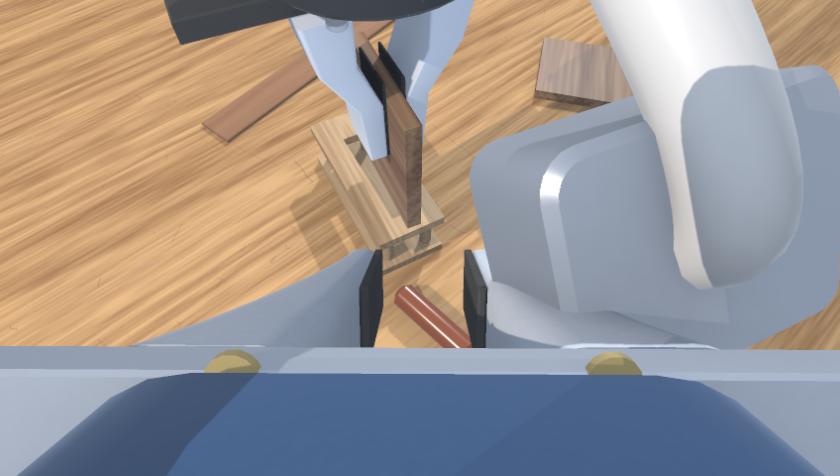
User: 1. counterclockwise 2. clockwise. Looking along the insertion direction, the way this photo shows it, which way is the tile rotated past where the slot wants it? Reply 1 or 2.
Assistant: 2
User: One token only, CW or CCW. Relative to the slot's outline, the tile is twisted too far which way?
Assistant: CW
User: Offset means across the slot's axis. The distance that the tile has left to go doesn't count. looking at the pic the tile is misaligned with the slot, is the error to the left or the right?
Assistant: to the right
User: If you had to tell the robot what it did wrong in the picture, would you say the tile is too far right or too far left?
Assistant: I'd say it's too far right.
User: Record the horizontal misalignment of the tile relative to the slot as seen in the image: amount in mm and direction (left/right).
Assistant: 5.9 mm right
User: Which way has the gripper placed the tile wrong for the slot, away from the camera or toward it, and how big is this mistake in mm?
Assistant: Toward the camera, 13.8 mm.
